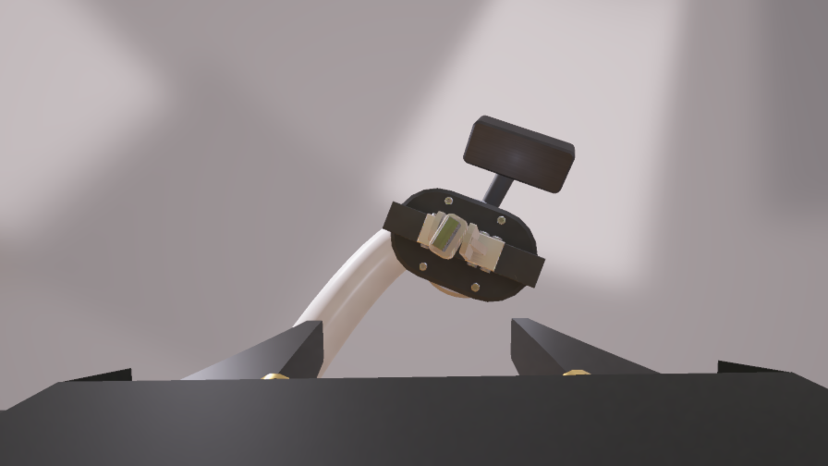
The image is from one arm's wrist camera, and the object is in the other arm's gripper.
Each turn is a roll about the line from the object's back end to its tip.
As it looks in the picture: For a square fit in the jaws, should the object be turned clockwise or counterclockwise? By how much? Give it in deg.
11° counterclockwise
